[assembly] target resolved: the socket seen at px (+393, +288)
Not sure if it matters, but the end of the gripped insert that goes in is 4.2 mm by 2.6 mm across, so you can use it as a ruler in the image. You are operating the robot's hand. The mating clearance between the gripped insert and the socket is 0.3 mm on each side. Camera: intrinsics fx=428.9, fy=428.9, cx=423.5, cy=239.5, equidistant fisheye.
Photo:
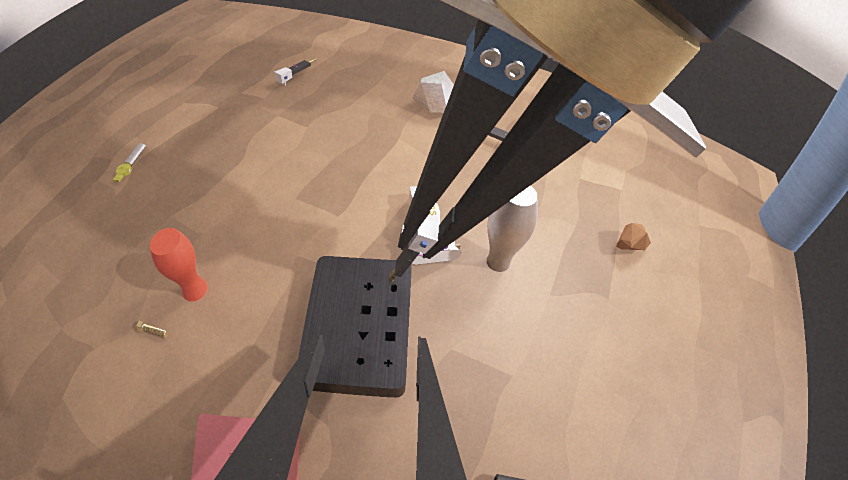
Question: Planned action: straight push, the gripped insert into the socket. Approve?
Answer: Not yet. Swing the gripped insert's upper end 20.8° left and 2.9° to the far side, pivoting on its tip. Shift the gripped insert 1 mm right and 5 mm to the near side. Then guide it straight in.

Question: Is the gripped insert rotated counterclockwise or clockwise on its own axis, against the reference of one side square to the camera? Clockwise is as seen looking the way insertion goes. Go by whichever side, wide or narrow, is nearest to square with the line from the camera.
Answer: counterclockwise

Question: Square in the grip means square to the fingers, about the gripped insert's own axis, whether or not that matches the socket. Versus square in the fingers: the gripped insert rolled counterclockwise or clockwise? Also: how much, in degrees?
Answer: Unclear from this view: probably between 6.0° clockwise and 28.0° counterclockwise. A closer look or another angle would help.

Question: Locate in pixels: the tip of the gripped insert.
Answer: (391, 278)

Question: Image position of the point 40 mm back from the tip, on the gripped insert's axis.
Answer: (423, 235)

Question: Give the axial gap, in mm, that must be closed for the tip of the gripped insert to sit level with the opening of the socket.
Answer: 2 mm

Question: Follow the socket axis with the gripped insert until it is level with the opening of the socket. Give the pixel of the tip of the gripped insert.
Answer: (391, 280)

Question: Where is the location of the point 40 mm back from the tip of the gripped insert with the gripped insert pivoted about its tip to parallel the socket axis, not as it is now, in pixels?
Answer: (391, 228)
